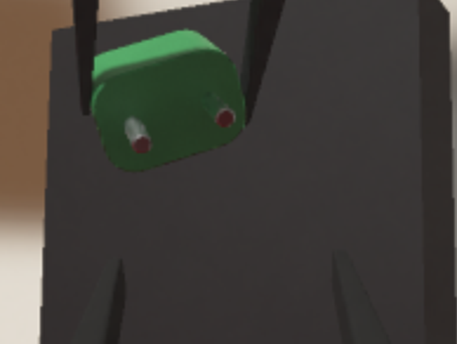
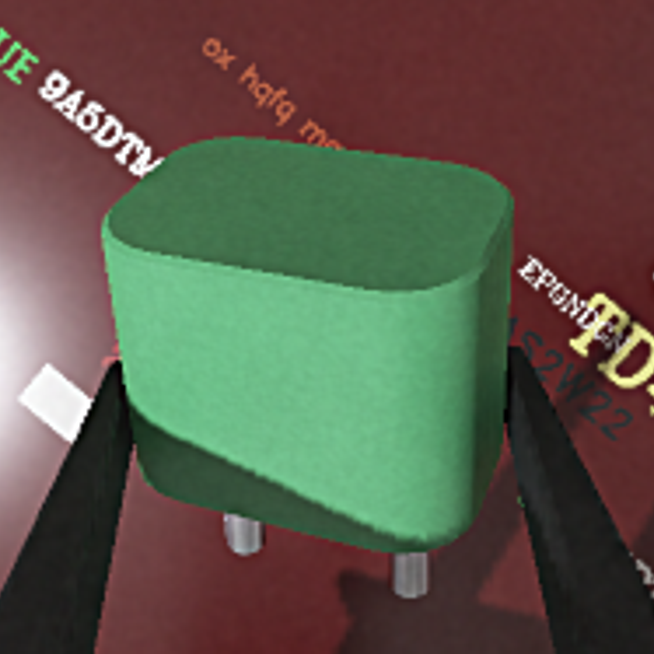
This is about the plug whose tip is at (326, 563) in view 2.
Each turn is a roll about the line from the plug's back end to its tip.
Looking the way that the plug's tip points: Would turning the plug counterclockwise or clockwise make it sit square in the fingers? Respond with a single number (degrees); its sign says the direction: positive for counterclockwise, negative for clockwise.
21
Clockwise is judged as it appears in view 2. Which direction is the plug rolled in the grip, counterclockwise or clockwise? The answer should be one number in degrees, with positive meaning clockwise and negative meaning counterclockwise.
21
